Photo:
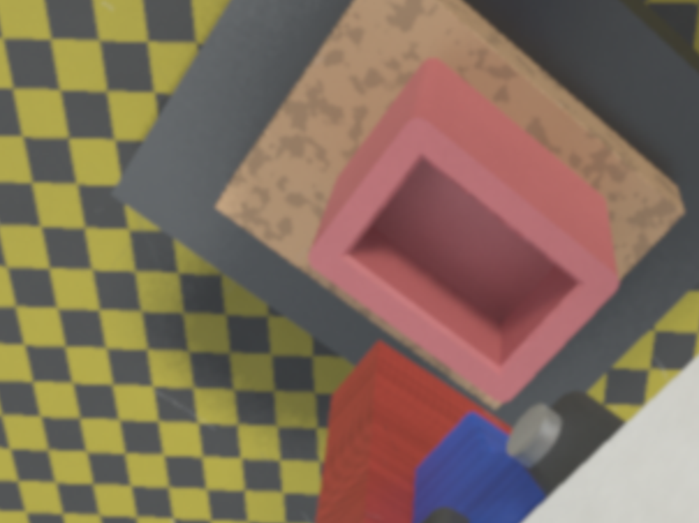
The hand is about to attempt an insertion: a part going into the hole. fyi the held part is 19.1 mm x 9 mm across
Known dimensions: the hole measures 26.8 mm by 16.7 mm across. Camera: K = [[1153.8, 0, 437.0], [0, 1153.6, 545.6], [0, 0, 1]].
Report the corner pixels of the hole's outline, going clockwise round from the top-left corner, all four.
[422, 160], [578, 285], [499, 369], [347, 256]
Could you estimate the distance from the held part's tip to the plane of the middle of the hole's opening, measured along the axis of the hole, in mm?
31.7
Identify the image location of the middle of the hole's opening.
[463, 270]
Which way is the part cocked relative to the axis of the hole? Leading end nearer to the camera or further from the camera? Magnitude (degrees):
3° nearer
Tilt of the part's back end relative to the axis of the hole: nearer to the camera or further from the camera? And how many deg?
3° further
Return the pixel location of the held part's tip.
[423, 409]
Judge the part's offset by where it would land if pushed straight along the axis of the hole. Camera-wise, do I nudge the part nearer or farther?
nearer
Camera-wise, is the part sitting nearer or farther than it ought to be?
farther
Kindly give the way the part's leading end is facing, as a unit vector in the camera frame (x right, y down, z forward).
[0.00, -0.65, 0.76]
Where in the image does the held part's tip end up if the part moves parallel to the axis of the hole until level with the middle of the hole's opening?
[439, 291]
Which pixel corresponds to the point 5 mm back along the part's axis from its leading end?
[423, 434]
